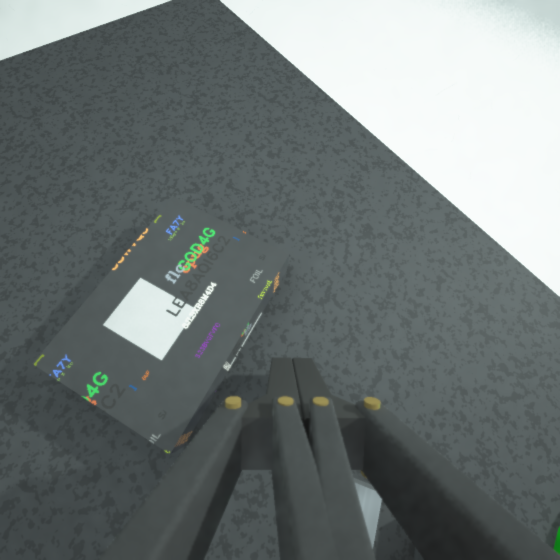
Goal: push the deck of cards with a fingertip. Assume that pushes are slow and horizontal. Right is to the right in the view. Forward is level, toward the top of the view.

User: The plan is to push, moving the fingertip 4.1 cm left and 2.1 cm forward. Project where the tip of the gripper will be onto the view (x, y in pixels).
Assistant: [203, 326]

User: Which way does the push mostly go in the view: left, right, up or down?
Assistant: left

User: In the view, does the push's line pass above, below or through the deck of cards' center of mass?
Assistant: Through it

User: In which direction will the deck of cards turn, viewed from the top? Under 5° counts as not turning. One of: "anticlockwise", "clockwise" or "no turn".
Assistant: no turn

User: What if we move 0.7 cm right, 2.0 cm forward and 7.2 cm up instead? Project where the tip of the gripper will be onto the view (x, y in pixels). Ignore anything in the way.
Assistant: [340, 266]

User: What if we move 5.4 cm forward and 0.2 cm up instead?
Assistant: [290, 261]
